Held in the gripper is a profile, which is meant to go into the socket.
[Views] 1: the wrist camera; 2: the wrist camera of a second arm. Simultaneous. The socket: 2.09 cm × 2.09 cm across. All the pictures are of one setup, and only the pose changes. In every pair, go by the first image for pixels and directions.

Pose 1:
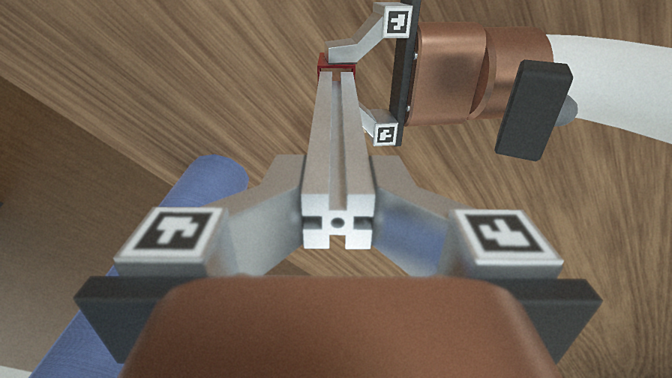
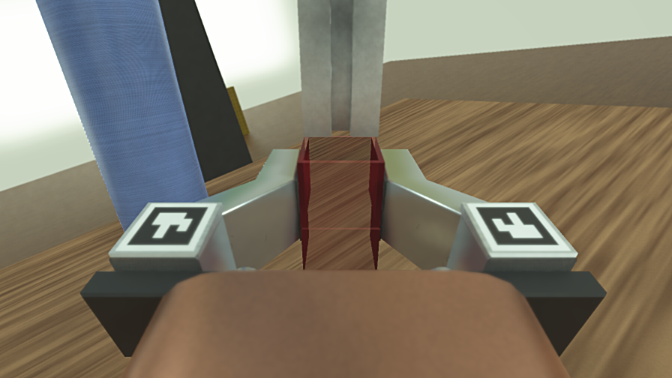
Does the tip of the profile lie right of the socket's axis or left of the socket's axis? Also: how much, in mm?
0 mm
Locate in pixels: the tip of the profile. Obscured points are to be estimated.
(336, 88)
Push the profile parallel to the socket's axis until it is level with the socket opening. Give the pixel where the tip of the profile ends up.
(336, 85)

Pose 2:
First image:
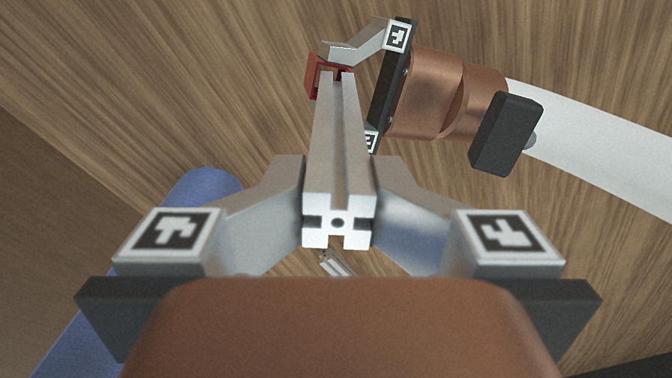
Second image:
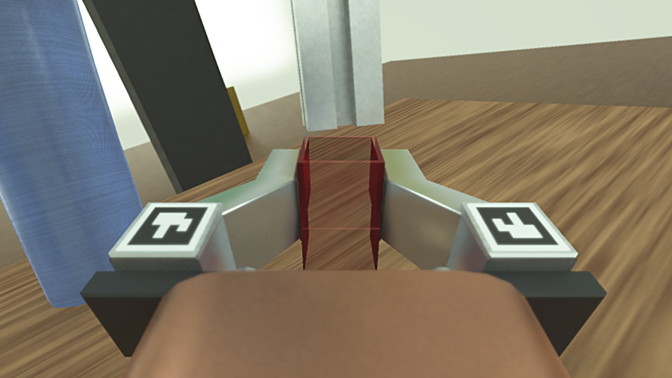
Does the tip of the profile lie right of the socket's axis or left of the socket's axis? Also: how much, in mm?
right, 2 mm
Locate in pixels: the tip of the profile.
(336, 88)
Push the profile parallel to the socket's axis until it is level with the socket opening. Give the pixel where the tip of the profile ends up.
(333, 85)
